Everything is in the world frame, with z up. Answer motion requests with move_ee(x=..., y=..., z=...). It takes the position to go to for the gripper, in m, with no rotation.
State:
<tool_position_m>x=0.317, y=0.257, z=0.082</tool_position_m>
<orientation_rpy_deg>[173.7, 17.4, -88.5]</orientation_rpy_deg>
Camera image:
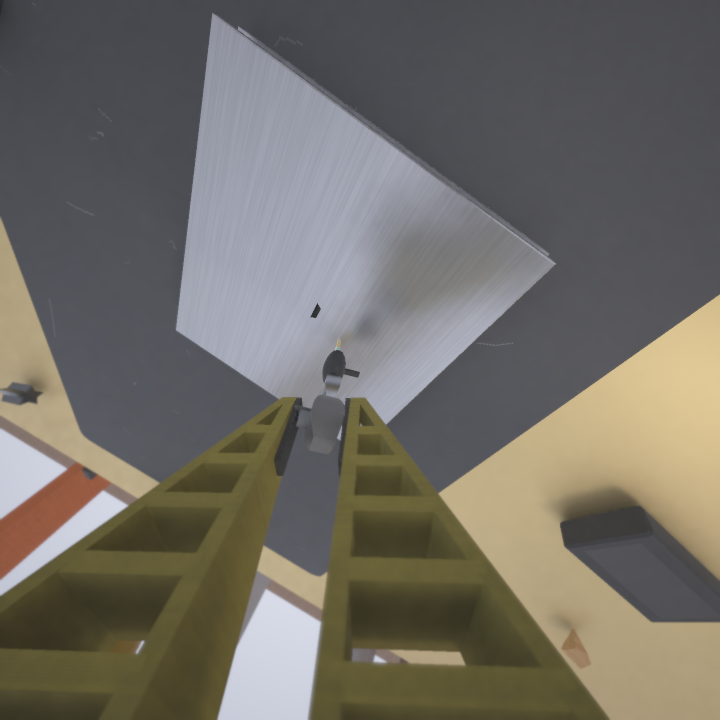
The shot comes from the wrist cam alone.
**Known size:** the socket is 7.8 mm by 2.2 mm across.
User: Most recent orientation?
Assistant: [173.7, 17.4, -88.5]
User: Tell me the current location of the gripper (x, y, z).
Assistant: x=0.317, y=0.257, z=0.082
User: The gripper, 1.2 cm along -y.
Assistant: move_ee(x=0.317, y=0.245, z=0.082)
